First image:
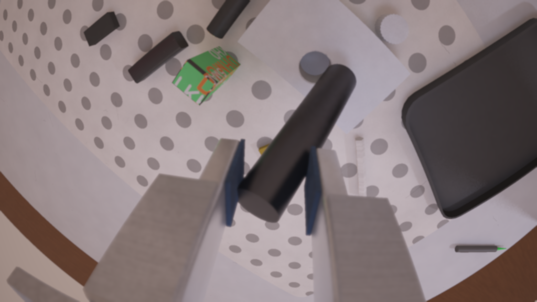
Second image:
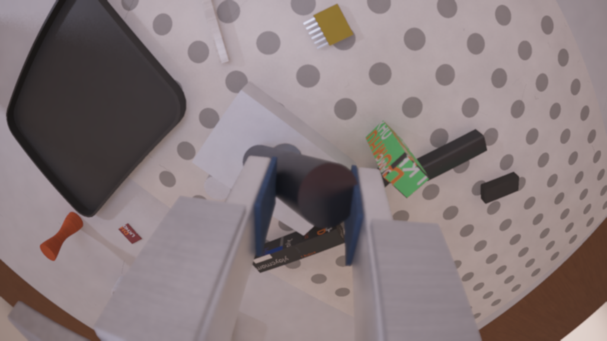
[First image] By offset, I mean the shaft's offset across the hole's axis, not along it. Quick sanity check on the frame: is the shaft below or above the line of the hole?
Below

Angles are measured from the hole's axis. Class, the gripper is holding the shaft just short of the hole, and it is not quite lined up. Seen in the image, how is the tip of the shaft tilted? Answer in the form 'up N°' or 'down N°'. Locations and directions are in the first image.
up 19°

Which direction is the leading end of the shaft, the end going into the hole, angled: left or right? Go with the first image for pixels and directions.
right

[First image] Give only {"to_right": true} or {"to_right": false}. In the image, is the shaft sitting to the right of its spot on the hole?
{"to_right": true}

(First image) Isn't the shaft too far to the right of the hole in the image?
Yes

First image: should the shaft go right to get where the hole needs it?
no
